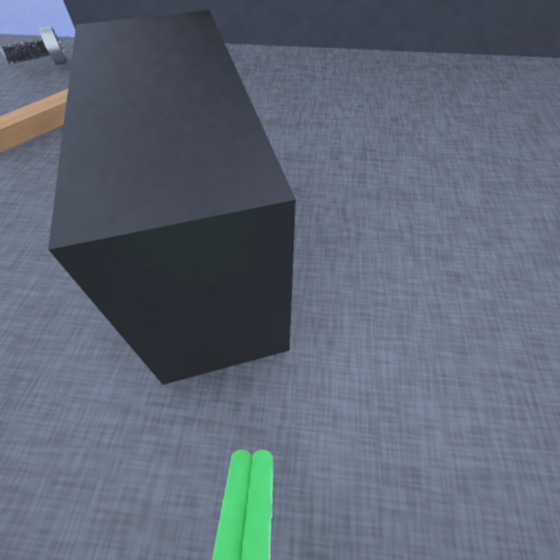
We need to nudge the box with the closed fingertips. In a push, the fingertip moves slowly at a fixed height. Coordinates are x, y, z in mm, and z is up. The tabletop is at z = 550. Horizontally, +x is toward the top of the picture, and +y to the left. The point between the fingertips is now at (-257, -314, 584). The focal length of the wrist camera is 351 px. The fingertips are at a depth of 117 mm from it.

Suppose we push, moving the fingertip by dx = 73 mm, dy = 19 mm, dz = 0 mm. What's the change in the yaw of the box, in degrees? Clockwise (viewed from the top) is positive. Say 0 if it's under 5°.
0

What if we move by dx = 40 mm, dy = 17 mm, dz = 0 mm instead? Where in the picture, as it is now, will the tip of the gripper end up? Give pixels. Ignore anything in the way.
(215, 350)

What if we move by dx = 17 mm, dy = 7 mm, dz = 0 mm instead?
(234, 410)
